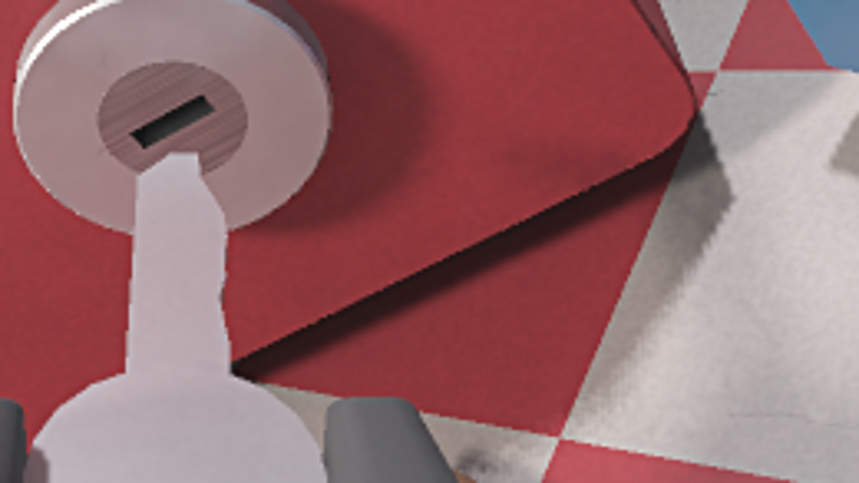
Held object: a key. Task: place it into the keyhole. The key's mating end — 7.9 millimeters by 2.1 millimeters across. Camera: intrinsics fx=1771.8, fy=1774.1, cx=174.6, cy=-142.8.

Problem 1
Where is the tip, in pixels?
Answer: (184, 163)

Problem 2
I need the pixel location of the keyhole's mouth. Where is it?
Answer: (172, 121)

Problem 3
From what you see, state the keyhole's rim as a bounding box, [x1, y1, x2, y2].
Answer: [129, 93, 216, 149]

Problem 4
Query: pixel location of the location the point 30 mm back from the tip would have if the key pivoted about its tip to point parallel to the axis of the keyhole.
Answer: (185, 435)

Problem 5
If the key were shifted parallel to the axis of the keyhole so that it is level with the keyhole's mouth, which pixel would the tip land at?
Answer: (184, 98)

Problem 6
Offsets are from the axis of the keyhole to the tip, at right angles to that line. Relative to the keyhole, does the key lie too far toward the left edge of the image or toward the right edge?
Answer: It lies too far toward the right edge.

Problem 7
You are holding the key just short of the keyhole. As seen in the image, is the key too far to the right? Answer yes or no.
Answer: Yes

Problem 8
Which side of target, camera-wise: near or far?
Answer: Near.

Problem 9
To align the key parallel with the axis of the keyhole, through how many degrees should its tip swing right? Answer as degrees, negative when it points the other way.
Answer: -1.2

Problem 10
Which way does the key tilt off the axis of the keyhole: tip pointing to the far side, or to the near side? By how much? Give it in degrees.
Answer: Near side, 0.3°

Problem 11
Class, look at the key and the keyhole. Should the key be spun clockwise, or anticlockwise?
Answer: anticlockwise

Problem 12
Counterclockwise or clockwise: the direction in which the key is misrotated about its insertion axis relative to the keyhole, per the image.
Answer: clockwise

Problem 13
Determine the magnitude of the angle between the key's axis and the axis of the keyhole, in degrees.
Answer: 1.2°
